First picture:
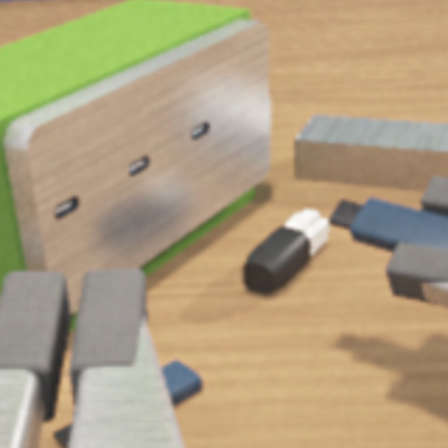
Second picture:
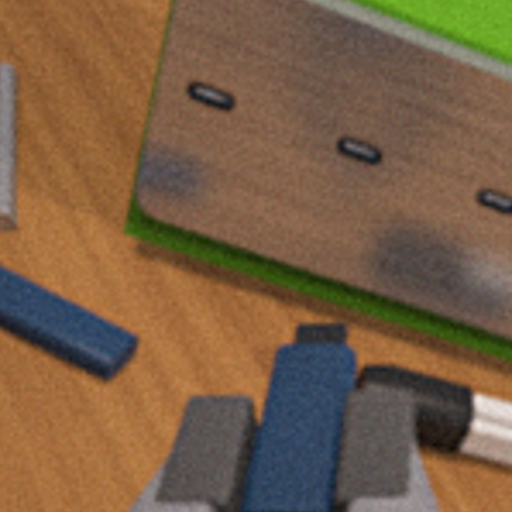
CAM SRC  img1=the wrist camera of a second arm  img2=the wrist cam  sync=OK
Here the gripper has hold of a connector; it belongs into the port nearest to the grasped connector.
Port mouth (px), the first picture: (139, 165)
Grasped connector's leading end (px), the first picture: (335, 211)
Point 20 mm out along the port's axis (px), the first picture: (195, 178)
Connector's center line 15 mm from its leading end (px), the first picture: (391, 227)
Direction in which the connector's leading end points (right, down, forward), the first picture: [-0.81, -0.30, 0.50]
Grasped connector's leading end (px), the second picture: (322, 327)
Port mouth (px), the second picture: (359, 151)
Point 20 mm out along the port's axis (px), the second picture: (351, 197)
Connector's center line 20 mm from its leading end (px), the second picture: (306, 416)
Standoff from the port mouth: 63 mm
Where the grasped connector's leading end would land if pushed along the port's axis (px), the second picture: (355, 148)
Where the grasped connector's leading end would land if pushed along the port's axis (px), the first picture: (137, 166)

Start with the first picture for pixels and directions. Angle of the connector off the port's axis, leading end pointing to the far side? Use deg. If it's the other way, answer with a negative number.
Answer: -2

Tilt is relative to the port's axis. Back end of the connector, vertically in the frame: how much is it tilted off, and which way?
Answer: 3°, down

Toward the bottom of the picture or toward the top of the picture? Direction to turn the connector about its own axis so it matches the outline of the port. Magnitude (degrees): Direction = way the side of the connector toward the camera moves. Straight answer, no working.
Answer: Up, 23°

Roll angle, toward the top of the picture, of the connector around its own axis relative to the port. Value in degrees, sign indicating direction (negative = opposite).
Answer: -23

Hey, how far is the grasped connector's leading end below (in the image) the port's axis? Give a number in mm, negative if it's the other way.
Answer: 0
